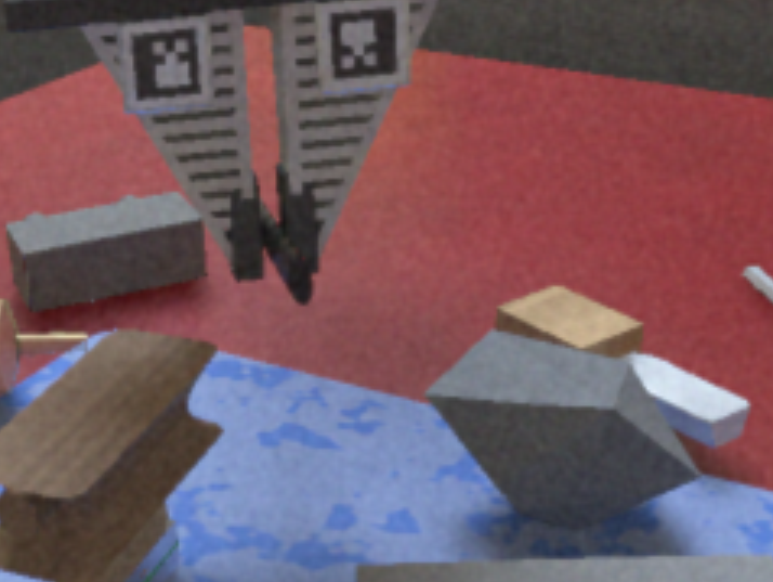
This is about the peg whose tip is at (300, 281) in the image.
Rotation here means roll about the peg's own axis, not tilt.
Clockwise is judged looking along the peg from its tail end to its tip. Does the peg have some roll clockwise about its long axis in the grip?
Yes
